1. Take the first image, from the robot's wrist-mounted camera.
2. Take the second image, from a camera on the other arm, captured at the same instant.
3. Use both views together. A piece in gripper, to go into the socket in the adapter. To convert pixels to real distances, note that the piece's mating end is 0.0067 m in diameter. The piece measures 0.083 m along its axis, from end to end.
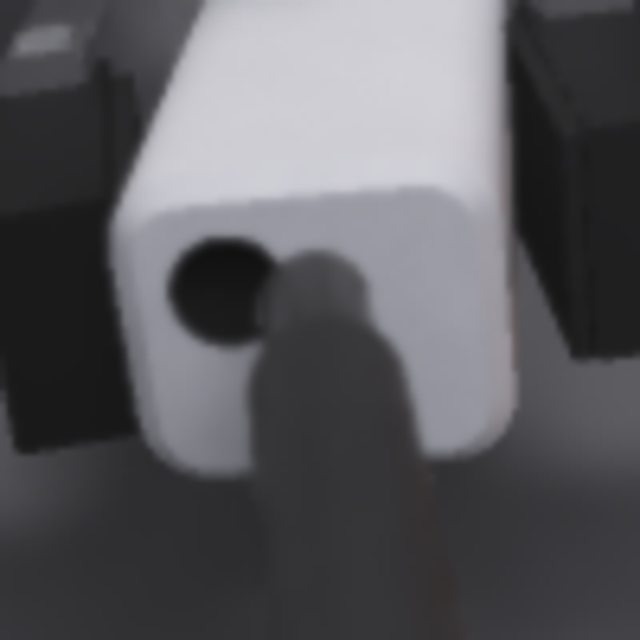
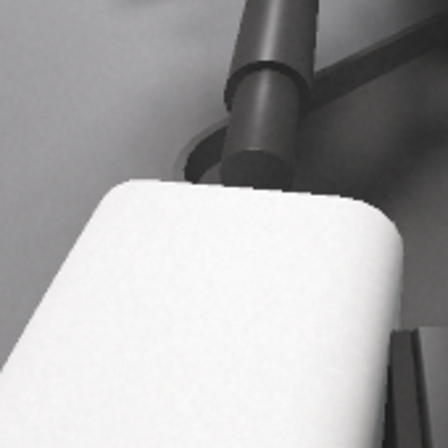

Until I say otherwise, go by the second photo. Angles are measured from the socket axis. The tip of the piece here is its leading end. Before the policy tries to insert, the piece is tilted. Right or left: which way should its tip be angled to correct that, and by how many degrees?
Left, 8 degrees
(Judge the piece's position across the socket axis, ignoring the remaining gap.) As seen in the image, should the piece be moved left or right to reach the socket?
Right
